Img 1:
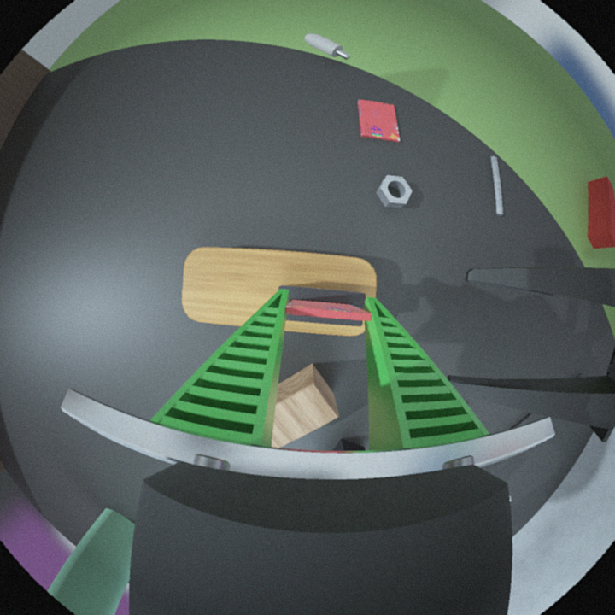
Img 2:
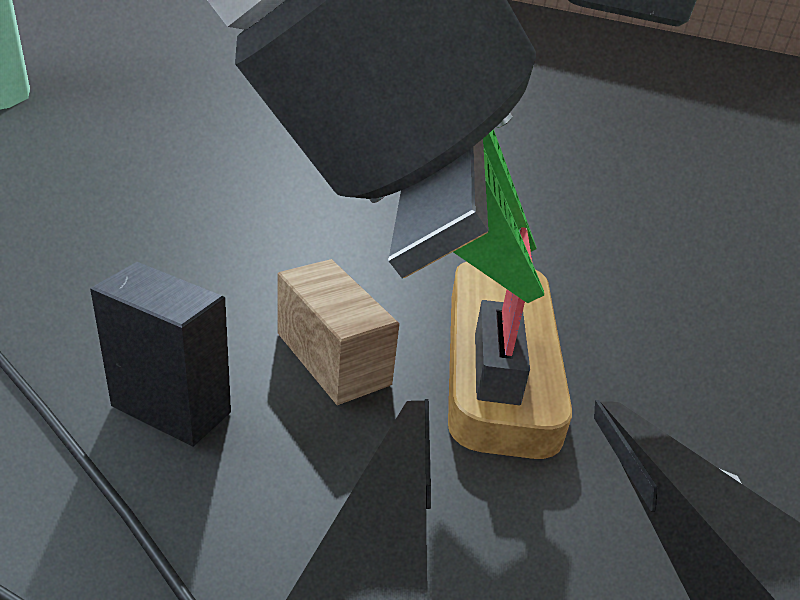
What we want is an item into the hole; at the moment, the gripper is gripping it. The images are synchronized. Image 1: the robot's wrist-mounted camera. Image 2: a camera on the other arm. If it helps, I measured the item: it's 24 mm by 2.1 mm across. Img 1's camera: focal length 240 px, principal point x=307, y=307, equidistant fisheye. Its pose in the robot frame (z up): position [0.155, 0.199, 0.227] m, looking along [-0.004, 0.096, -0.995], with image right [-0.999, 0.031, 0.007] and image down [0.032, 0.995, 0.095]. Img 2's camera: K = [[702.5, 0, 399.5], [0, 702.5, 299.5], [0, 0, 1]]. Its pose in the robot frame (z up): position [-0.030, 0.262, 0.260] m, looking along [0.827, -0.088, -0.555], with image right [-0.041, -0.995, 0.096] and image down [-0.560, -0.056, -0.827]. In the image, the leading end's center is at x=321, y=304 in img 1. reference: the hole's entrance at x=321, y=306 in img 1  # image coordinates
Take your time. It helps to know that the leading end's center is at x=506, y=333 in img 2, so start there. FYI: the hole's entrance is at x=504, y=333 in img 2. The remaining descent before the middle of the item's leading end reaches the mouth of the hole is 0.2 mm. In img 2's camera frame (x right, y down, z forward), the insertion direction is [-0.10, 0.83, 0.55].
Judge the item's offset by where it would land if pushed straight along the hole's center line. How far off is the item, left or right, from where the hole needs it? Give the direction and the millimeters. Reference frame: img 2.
0.7 mm right
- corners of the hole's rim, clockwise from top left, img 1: x=290, y=299, x=352, y=304, x=351, y=313, x=289, y=308
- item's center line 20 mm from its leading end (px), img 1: x=325, y=309
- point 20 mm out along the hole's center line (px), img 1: x=325, y=312
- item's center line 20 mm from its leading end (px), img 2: x=518, y=280
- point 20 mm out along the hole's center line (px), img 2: x=515, y=280
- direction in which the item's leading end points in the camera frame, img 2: [-0.10, 0.83, 0.55]
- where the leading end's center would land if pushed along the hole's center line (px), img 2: x=506, y=333
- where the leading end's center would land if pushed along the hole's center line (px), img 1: x=321, y=304

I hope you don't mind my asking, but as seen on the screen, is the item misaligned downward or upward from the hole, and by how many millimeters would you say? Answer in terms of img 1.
Upward, 0.7 mm

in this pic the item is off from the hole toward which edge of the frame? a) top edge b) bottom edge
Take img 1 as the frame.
a
